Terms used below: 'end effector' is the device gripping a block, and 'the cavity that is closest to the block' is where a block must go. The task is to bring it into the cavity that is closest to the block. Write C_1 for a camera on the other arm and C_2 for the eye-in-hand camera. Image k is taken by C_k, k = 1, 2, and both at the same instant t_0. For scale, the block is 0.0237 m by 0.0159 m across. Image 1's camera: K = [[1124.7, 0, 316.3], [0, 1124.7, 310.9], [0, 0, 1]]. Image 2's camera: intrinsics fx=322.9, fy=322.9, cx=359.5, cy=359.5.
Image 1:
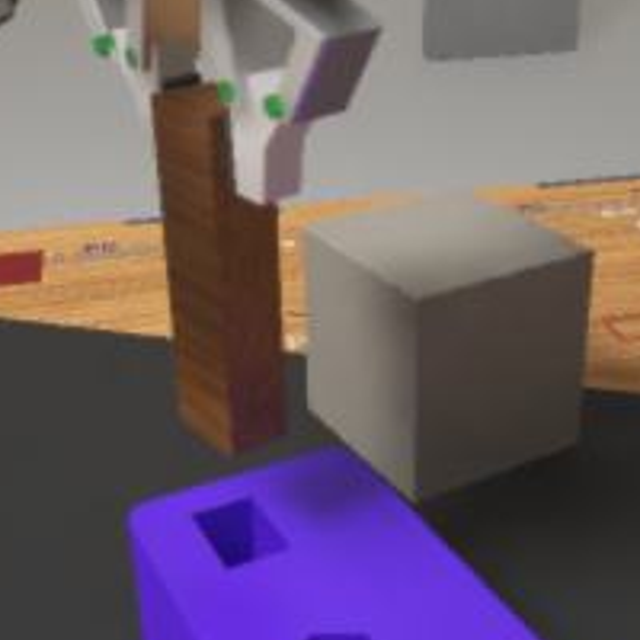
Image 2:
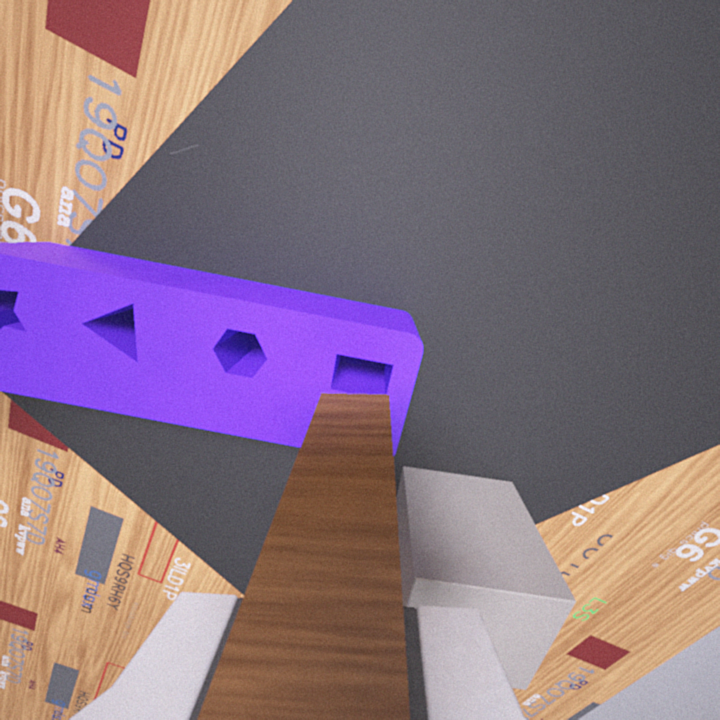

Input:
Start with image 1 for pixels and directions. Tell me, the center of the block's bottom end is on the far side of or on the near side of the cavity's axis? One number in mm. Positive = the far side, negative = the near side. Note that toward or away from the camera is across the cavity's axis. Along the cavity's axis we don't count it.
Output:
0
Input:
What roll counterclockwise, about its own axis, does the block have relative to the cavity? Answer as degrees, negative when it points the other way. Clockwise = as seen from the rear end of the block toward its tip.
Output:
10
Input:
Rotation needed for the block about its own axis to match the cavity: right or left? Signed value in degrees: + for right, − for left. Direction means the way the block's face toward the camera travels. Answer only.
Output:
-10
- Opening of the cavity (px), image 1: [239, 531]
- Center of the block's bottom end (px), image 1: [233, 426]
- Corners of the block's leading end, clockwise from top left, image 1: [180, 417], [233, 396], [287, 435], [232, 459]
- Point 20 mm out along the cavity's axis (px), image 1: [235, 466]
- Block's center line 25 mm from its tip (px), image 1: [226, 335]
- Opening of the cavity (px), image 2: [361, 377]
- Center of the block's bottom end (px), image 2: [355, 413]
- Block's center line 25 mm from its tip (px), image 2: [349, 458]
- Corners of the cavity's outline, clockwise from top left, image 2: [336, 353], [393, 364], [385, 399], [330, 389]
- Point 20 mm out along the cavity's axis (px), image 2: [358, 398]
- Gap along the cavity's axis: 32 mm
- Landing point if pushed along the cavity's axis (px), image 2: [360, 377]
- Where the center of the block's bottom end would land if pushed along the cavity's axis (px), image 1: [240, 532]
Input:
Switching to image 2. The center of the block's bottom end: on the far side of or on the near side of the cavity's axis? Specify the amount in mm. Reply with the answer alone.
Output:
0 mm
